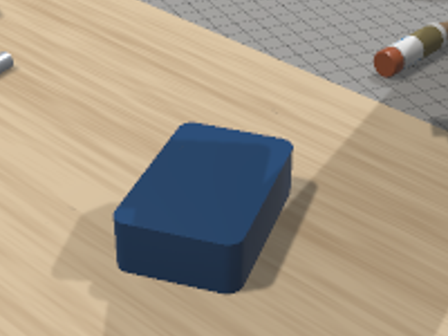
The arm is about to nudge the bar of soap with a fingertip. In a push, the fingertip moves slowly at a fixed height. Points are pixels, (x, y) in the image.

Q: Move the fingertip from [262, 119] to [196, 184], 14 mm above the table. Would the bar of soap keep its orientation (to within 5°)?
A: No
